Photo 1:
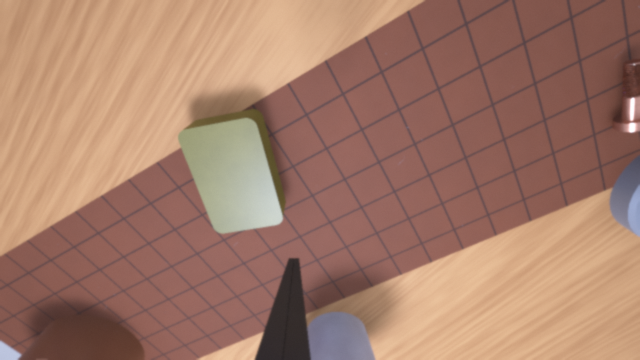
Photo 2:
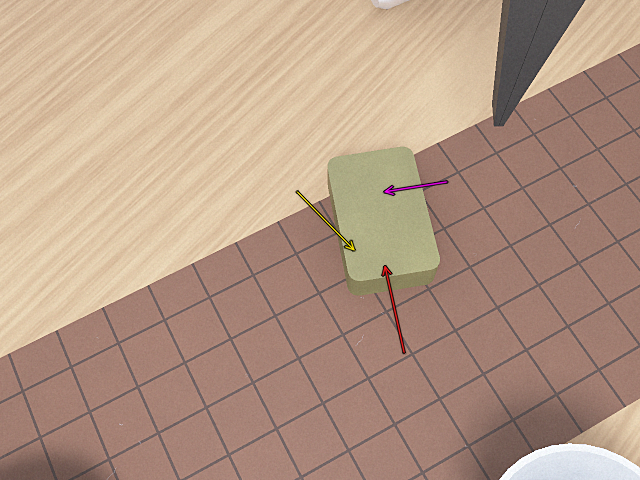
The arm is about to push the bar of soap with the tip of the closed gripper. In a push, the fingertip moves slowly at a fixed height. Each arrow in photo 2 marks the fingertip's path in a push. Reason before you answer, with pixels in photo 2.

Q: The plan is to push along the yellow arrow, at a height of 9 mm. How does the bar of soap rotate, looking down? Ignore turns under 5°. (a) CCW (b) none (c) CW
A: Center of mass: [380, 220]
Path: [297, 191] to [353, 249]
Looking along the push, its line passes 25 mm right of the center of mass.
Pushing on the right turns it counterclockwise.
Answer: a
